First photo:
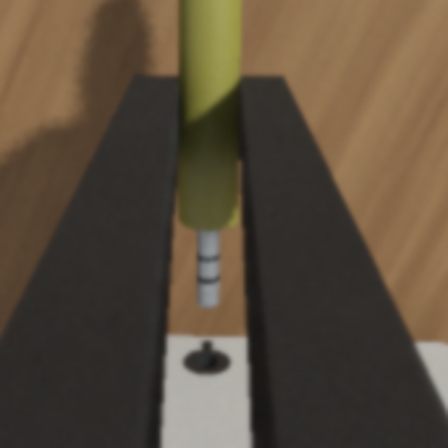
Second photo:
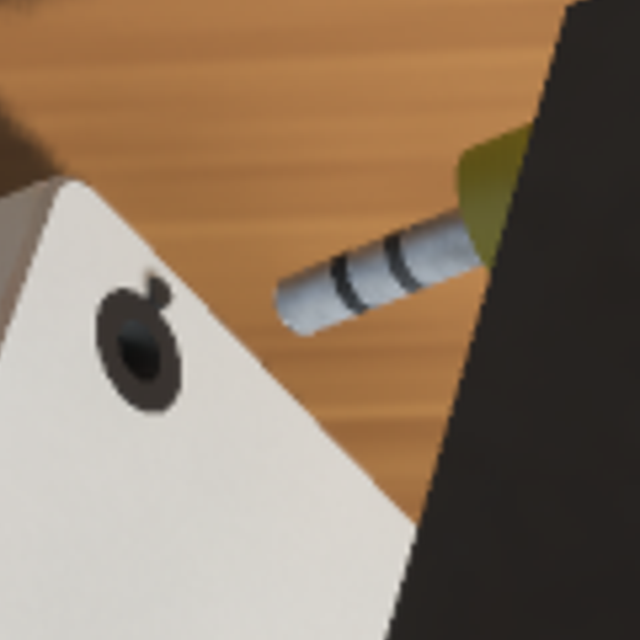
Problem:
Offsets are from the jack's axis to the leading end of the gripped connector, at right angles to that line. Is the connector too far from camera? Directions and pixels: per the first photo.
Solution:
No
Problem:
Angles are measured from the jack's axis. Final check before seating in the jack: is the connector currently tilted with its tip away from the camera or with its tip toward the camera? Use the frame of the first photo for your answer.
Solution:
It is tilted with its tip 2° toward the camera.
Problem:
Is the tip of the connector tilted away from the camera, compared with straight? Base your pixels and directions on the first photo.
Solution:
No
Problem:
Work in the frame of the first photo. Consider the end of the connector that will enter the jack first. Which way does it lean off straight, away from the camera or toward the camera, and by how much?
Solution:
Toward the camera, 2°
